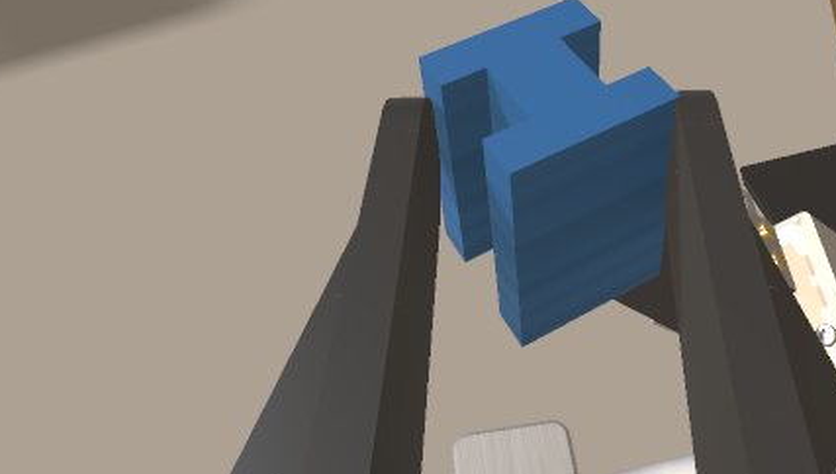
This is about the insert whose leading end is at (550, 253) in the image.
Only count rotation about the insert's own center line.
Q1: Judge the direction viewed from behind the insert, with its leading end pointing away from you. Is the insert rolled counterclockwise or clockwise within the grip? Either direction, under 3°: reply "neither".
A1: Counterclockwise

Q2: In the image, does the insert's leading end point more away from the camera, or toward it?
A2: Away
